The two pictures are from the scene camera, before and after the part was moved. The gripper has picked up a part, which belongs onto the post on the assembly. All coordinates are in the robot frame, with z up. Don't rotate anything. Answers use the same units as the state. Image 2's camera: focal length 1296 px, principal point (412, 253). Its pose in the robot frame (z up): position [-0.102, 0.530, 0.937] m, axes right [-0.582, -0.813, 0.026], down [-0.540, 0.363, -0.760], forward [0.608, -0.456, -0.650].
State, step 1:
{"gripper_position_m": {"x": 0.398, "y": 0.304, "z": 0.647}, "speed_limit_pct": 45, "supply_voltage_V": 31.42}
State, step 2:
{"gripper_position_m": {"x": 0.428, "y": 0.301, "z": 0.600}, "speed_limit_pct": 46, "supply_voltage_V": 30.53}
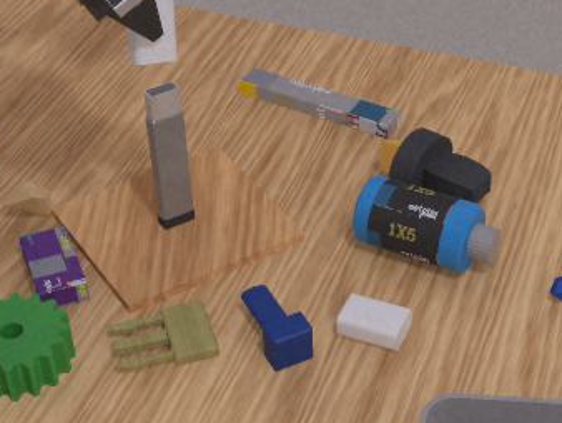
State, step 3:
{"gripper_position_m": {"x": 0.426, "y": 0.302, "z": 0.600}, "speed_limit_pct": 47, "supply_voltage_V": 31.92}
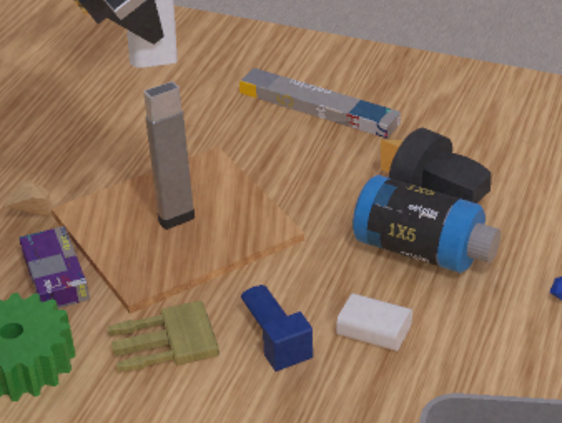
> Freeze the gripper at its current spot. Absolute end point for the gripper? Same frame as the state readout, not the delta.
{"x": 0.426, "y": 0.302, "z": 0.600}
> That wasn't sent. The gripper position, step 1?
{"x": 0.398, "y": 0.304, "z": 0.647}
